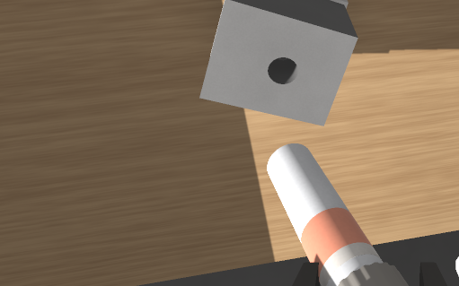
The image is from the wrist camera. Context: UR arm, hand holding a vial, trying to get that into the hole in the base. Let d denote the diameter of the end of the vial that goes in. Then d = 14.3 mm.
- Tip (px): [288, 161]
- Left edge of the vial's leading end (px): [268, 166]
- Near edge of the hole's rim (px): [282, 57]
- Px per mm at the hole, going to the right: 2.0
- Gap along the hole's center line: 89 mm
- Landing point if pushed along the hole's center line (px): [286, 50]

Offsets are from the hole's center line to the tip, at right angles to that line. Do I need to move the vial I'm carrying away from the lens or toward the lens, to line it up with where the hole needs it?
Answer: I need to move it away from the lens.

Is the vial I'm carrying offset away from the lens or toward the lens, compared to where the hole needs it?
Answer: It's offset toward the lens.

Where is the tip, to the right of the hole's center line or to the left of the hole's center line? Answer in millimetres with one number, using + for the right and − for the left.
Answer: 2

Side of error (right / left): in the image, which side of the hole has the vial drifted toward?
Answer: Right

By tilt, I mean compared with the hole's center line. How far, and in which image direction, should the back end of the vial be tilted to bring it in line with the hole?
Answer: 16° to the left

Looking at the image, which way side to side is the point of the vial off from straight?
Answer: Left

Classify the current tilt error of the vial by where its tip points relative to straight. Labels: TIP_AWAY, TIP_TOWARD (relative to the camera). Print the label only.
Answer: TIP_AWAY

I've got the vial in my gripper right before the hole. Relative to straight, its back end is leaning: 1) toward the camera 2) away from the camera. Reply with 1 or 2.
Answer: 1
